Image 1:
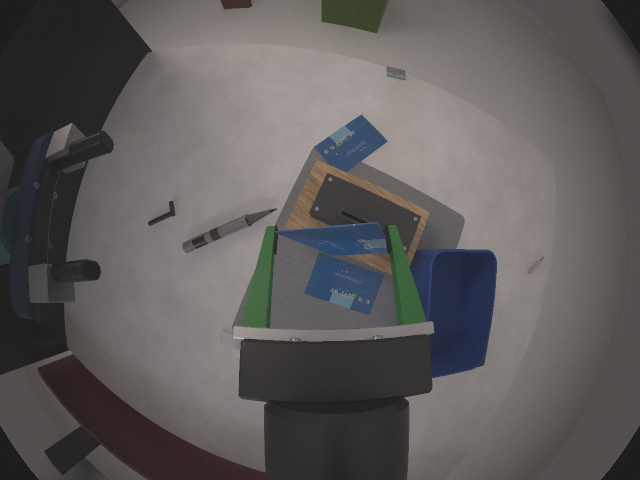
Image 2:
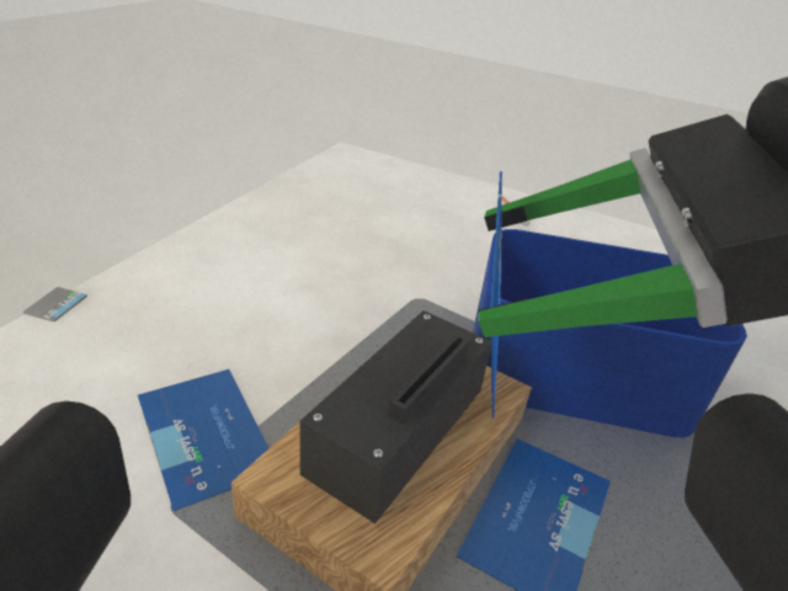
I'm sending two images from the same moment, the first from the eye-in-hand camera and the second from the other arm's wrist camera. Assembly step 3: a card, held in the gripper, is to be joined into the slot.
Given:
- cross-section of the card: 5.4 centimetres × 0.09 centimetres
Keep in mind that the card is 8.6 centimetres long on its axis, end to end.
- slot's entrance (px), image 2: (433, 368)

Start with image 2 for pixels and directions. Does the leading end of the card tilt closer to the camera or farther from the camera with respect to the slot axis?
farther
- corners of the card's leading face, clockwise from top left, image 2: (498, 308), (500, 308), (494, 414), (492, 414)

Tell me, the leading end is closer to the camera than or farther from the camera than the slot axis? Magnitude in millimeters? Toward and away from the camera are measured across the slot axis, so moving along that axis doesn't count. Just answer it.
7.8 mm closer

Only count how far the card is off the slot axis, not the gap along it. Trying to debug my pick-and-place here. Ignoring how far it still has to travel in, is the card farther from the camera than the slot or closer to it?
Closer
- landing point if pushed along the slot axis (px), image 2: (488, 392)

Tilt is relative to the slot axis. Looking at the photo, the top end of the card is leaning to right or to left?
left
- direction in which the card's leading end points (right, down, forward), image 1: [0.41, 0.20, 0.89]
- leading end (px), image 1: (363, 253)
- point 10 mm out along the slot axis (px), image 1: (371, 223)

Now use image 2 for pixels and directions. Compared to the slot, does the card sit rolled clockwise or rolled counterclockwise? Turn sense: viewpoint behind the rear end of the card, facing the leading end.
counterclockwise
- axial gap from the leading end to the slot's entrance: 20.1 mm
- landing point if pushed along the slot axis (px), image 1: (359, 253)

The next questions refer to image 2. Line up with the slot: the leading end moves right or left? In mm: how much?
26.8 mm left

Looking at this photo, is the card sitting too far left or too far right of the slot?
It's sitting too far right.
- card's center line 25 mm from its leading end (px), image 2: (496, 330)
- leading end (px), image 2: (496, 358)
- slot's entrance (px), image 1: (369, 224)
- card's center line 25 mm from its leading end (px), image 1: (355, 248)
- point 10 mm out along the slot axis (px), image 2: (435, 351)

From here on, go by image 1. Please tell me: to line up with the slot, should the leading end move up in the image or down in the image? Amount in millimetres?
26.2 mm up

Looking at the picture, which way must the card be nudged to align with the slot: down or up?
Up
